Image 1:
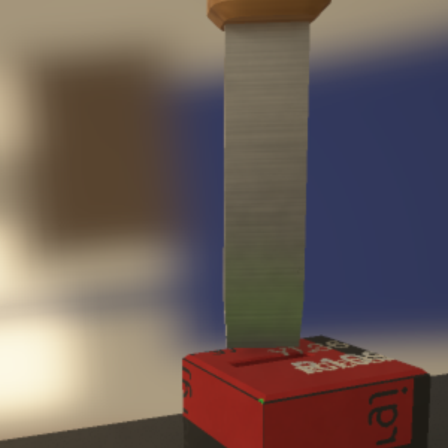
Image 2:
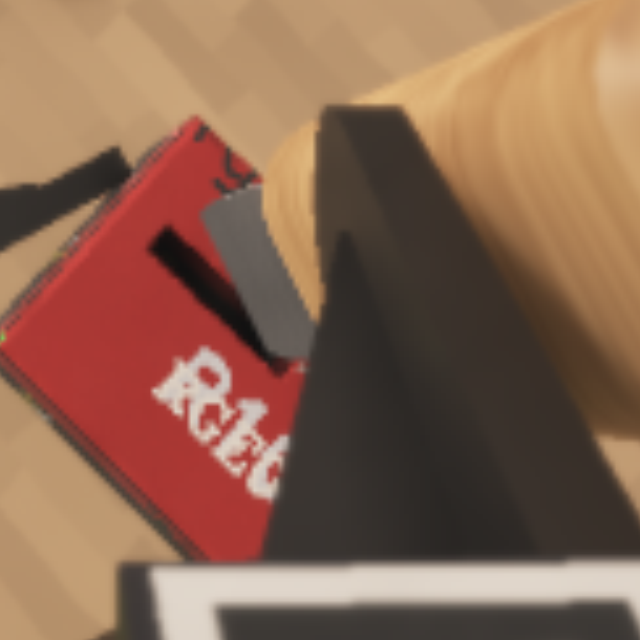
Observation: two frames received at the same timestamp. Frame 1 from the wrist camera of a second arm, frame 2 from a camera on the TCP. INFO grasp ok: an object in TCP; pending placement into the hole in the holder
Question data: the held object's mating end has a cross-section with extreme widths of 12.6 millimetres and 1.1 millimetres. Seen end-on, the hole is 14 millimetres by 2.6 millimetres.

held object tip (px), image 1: [262, 347]
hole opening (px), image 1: [270, 358]
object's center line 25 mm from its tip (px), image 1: [264, 191]
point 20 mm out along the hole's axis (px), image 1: [271, 234]
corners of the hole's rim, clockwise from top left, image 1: [228, 362], [303, 351], [312, 355], [236, 366]
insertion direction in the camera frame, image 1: [0.04, 0.98, 0.18]
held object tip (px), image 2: [235, 280]
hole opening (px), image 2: [225, 300]
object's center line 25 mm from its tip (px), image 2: [304, 268]
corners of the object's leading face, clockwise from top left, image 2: [198, 213], [204, 210], [274, 348], [267, 351]
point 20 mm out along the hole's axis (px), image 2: [266, 293]
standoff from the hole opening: 1.6 mm
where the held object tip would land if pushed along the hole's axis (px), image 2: [232, 280]
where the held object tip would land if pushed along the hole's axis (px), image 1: [262, 356]
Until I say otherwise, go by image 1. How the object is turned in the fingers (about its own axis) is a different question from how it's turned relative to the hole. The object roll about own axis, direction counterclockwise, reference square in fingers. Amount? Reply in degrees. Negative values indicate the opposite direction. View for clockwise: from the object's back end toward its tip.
24
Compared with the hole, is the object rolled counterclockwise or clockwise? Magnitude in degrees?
clockwise, 21 deg
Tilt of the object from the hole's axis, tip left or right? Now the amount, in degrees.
left, 1 deg
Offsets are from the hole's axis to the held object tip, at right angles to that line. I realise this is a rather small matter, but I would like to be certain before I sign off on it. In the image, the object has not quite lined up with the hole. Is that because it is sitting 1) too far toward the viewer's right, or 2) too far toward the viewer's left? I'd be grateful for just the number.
2
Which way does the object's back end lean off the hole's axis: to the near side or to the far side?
far side
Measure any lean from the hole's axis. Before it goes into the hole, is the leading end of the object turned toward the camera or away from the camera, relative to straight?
toward
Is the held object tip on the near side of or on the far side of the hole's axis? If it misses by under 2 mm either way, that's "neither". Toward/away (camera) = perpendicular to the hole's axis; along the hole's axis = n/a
neither
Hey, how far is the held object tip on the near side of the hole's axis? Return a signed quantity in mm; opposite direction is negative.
-1.0
